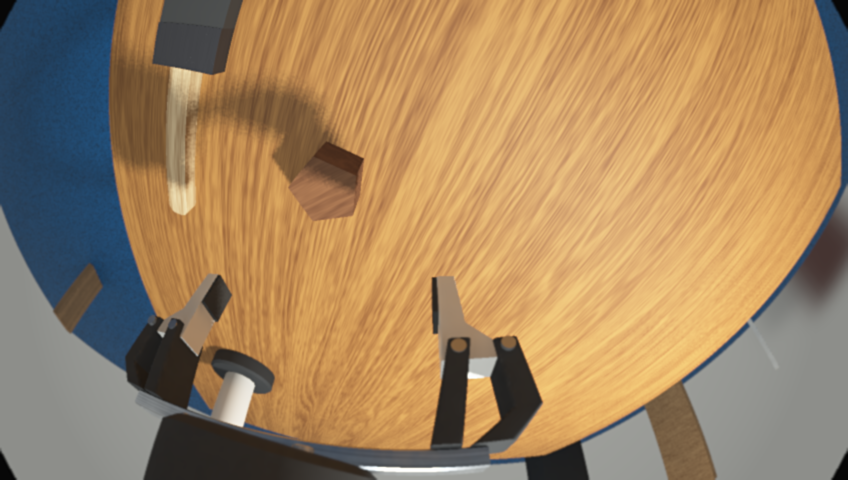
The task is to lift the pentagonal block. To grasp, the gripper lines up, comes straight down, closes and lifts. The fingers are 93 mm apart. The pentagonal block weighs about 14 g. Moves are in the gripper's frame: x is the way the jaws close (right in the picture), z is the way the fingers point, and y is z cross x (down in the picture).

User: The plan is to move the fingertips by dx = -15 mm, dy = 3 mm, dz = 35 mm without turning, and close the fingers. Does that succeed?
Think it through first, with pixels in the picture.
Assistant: Open fingertips: (236, 244) and (397, 241)
Their height above the table: 40 mm
Way in: clear.
Between the pads: nothing. They close 17 mm short of it.
Answer: No

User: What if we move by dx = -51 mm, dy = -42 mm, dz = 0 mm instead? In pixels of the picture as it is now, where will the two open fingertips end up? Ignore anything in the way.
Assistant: (124, 213) and (274, 196)

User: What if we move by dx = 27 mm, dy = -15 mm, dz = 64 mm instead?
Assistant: (309, 185) and (477, 179)

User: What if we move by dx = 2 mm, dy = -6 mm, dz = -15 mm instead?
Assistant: (208, 300) and (437, 308)

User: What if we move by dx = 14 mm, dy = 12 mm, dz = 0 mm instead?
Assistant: (260, 304) and (465, 307)
